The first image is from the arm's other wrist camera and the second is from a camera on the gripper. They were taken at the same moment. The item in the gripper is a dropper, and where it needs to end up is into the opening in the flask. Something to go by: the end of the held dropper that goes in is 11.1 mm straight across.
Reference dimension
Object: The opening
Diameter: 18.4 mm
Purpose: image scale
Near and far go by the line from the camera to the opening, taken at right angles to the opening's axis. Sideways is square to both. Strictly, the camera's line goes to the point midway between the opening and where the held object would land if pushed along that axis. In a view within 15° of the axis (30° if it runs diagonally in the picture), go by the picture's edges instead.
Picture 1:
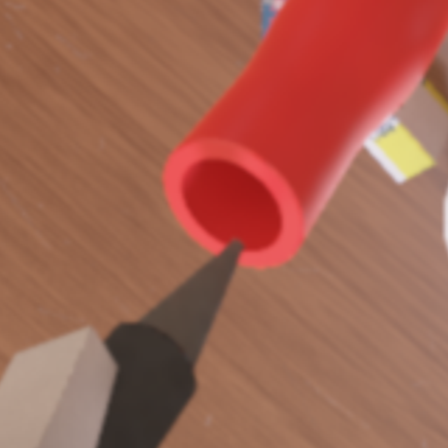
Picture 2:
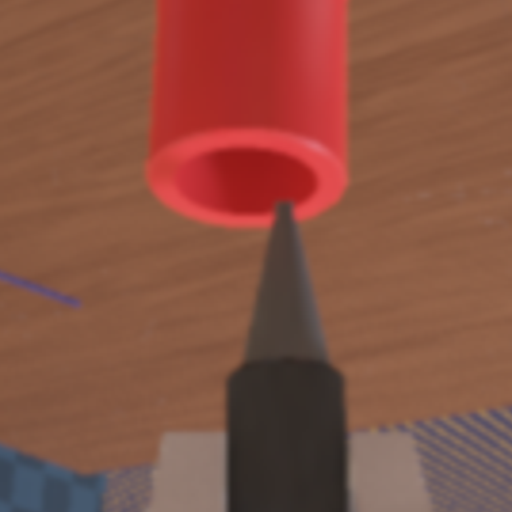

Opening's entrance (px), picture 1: x=230, y=205
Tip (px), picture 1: x=238, y=244
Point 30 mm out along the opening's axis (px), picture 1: x=123, y=352
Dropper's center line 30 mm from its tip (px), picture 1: x=121, y=405
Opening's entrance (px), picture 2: x=246, y=183
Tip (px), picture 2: x=284, y=204
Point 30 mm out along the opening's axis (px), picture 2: x=240, y=407
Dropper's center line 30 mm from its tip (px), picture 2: x=286, y=438
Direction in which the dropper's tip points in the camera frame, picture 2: [0.00, -0.96, 0.29]
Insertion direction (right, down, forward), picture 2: [0.02, -0.93, 0.36]
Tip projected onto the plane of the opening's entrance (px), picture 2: x=284, y=179
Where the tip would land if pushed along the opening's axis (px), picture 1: x=248, y=229
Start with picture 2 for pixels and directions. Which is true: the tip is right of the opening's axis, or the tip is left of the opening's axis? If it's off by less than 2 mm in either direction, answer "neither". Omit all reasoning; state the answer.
Right
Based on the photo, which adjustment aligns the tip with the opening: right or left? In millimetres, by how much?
Left, 5 mm
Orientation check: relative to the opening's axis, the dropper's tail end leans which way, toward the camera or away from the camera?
Away
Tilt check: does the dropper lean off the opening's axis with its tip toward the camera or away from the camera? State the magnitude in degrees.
Toward, 4°
